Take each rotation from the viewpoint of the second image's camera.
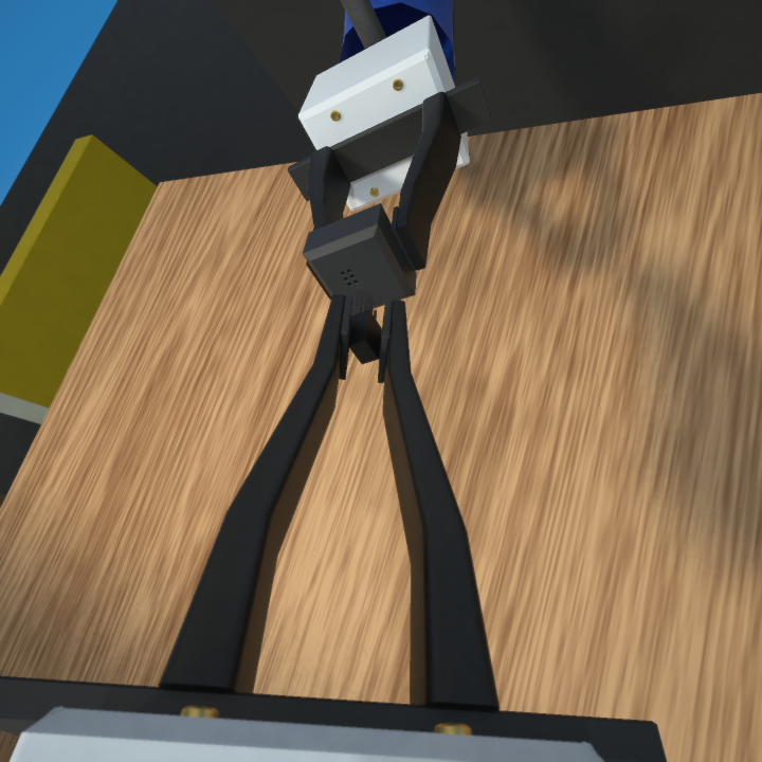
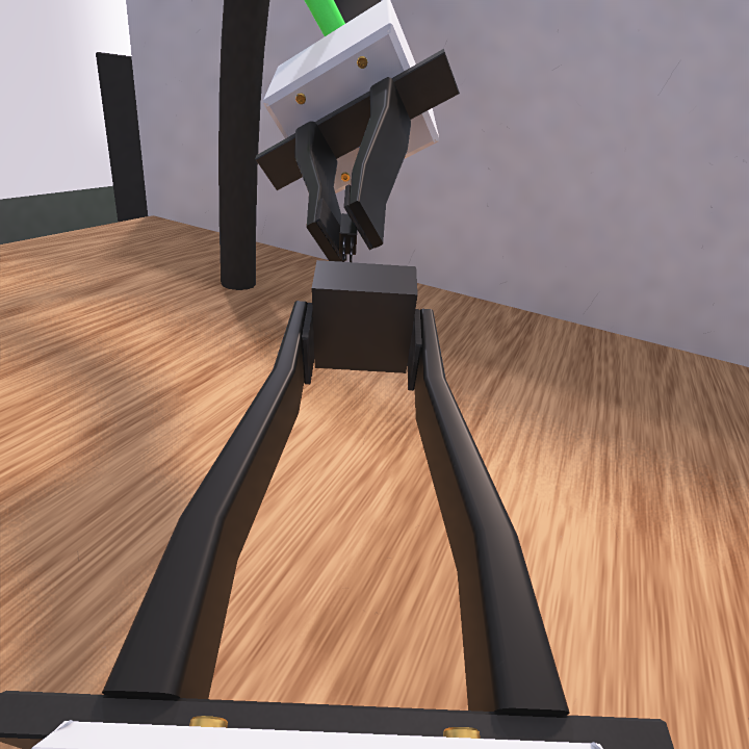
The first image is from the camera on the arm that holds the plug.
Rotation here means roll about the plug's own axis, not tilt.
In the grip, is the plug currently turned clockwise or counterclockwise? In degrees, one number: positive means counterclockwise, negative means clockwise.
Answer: -32
